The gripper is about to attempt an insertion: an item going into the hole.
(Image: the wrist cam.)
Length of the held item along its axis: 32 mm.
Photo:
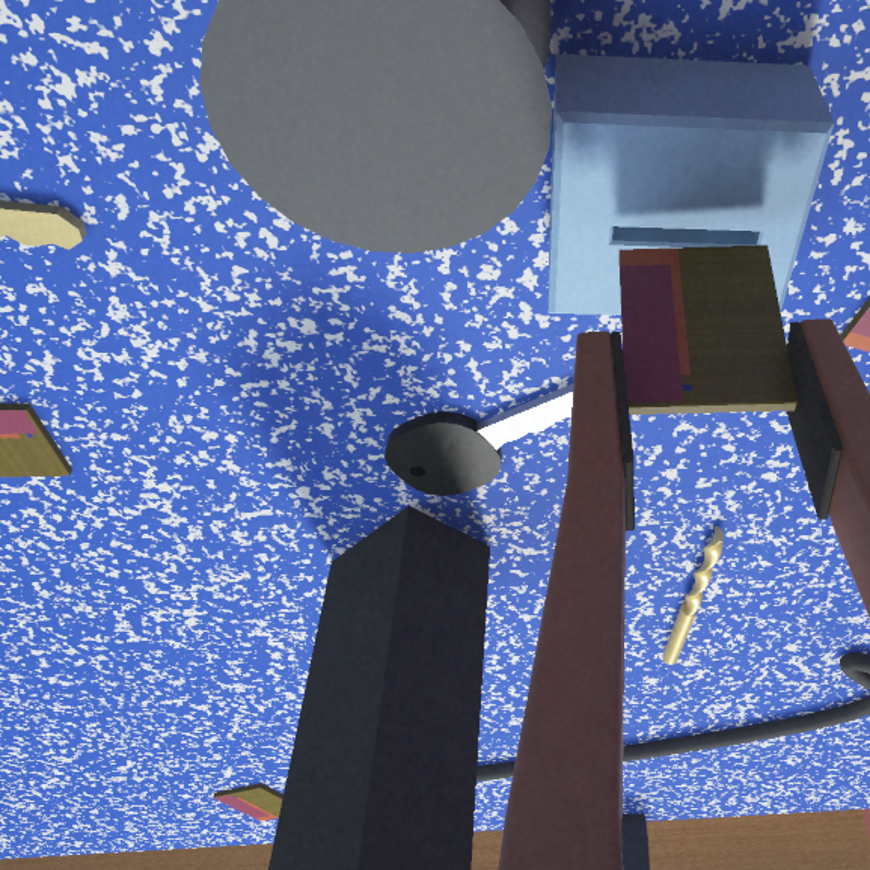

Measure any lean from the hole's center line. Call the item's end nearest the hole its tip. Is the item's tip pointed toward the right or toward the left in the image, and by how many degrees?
Toward the right, 2°
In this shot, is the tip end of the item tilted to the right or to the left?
It's tilted to the right.
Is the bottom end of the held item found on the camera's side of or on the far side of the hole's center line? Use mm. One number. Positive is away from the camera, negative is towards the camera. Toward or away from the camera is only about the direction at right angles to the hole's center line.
-1.3
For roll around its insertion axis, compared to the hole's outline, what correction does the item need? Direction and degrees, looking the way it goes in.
Clockwise 6°
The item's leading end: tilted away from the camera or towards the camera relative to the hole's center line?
towards
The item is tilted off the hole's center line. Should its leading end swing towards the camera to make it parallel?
no
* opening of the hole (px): [686, 237]
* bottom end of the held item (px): [692, 251]
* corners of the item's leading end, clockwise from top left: [618, 248], [767, 244], [765, 253], [619, 258]
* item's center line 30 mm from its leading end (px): [709, 397]
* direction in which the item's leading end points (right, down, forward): [-0.01, -0.78, 0.63]
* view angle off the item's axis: 44 deg
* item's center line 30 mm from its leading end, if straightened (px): [716, 383]
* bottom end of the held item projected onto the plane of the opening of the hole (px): [689, 231]
